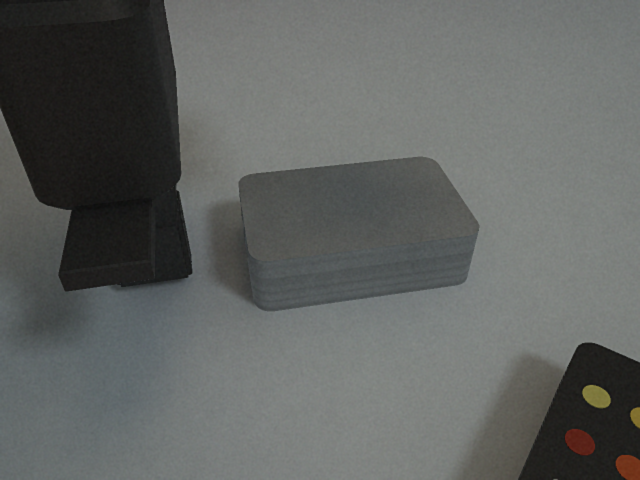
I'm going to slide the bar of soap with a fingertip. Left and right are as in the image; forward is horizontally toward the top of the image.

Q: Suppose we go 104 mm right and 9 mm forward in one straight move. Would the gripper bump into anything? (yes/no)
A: yes
